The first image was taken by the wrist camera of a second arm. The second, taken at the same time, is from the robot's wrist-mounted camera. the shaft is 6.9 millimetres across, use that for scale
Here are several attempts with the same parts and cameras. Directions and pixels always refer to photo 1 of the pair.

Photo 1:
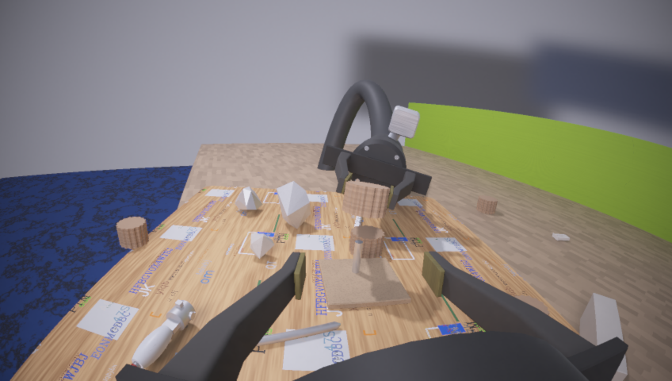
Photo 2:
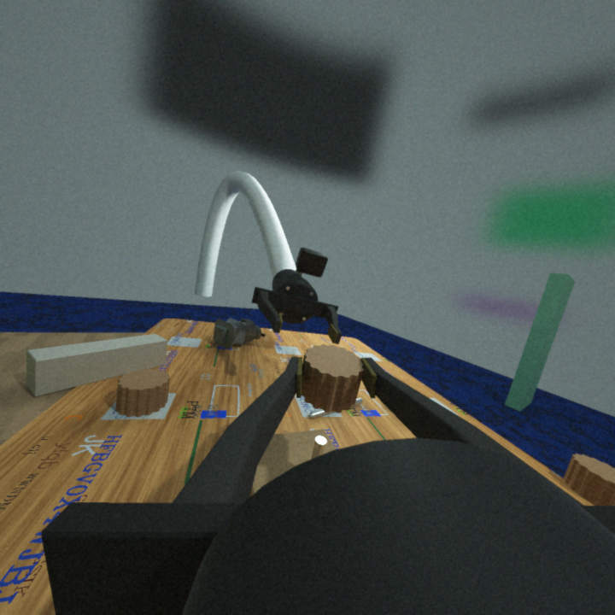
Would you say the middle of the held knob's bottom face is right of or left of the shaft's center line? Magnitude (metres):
Right, 0.001 m

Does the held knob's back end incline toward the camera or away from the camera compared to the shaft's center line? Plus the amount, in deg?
Away, 9°
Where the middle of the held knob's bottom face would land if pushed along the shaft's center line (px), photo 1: [359, 244]

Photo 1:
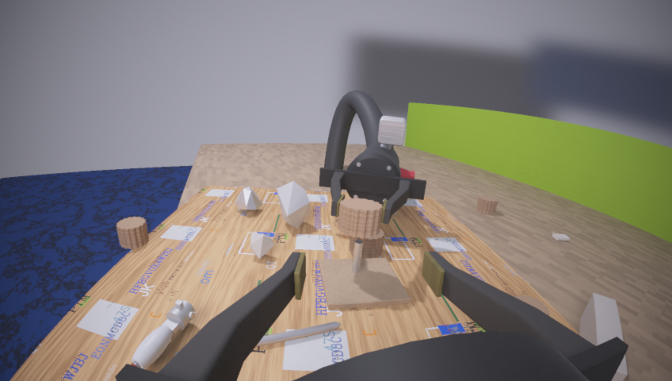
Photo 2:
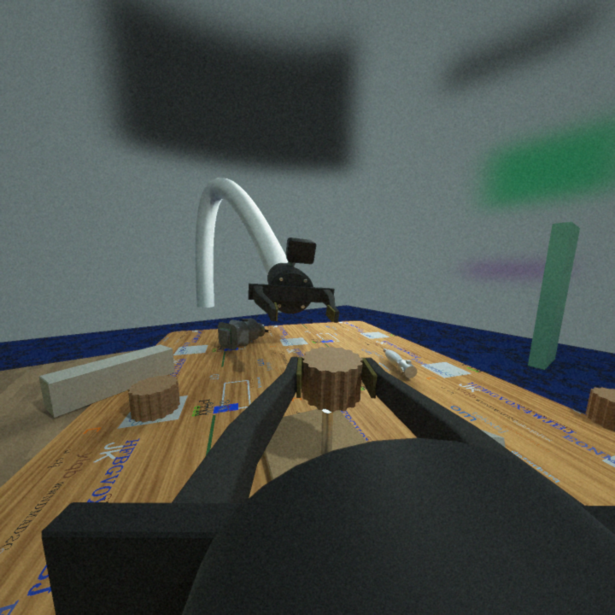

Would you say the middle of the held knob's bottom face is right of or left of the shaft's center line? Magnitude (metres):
Left, 0.002 m

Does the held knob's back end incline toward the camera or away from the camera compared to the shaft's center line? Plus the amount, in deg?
Away, 3°
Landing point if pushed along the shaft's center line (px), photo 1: [357, 241]
